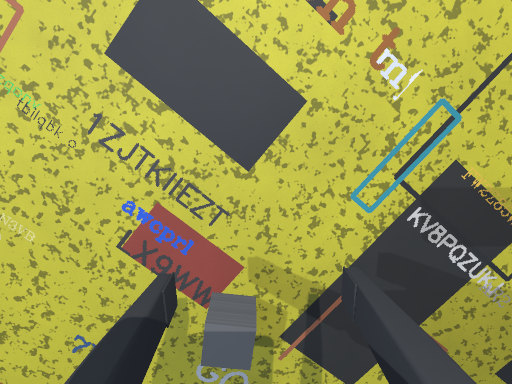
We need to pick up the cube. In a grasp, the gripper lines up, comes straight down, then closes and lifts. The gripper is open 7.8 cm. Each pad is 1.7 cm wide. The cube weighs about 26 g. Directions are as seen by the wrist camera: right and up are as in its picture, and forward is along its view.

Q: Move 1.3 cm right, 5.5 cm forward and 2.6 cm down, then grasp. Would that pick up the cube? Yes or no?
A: No
